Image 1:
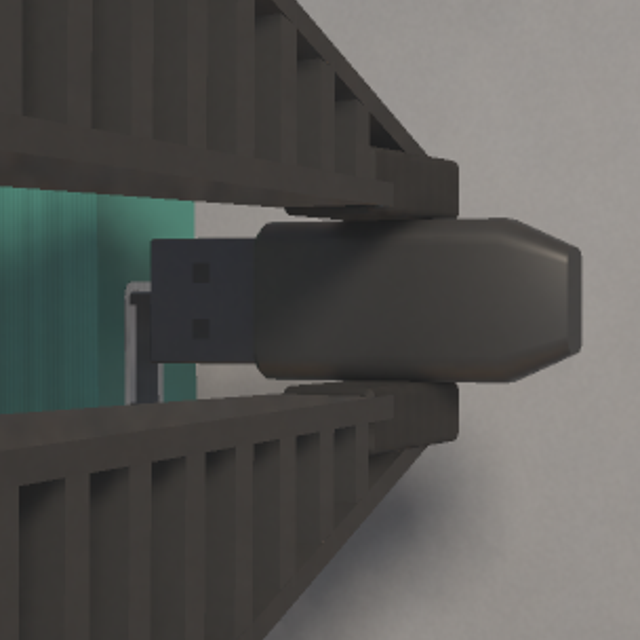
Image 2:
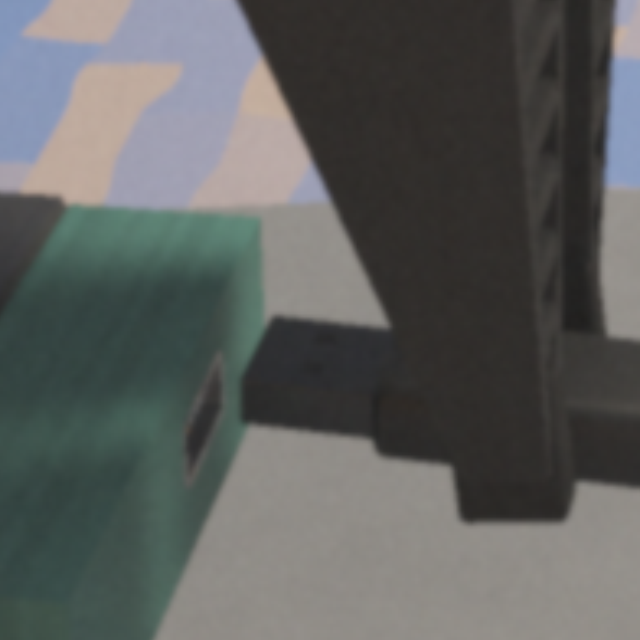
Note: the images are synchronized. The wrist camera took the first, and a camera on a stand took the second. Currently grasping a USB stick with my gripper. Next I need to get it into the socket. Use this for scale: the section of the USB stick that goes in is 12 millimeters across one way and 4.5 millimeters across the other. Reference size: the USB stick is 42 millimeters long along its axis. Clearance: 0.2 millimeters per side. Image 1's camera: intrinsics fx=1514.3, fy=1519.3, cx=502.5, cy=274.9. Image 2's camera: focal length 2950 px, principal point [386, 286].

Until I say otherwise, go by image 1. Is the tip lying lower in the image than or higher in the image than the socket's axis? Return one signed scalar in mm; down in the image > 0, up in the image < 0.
-5.2

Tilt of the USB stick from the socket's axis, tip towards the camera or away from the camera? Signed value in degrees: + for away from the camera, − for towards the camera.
-1.7

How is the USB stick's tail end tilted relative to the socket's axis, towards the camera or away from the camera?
away

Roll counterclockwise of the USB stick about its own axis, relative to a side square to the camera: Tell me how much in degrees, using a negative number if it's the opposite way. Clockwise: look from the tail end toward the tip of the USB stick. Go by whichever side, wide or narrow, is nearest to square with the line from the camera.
-0.2

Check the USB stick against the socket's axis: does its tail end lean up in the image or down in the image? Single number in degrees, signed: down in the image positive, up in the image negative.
1.2

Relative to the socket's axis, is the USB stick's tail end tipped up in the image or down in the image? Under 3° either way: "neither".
neither

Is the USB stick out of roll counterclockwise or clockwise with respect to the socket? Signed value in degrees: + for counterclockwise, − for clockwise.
0.6

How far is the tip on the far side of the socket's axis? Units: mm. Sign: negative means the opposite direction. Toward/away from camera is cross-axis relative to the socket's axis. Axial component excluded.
-2.4

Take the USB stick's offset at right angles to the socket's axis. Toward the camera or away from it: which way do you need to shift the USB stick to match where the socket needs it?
Away
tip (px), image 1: [160, 301]
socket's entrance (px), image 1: [143, 353]
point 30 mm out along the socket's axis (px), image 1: [420, 350]
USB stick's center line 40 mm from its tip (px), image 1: [553, 300]
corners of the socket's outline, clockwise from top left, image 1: [129, 290], [157, 291], [158, 414], [130, 417]
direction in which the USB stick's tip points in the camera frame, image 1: [-0.95, 0.01, 0.30]
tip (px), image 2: [255, 368]
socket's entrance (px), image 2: [204, 418]
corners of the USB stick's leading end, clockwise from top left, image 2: [271, 313], [272, 356], [239, 425], [238, 380]
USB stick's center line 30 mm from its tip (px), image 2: [594, 408]
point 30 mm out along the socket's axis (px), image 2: [546, 446]
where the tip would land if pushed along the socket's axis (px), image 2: [216, 365]
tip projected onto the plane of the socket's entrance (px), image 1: [129, 301]
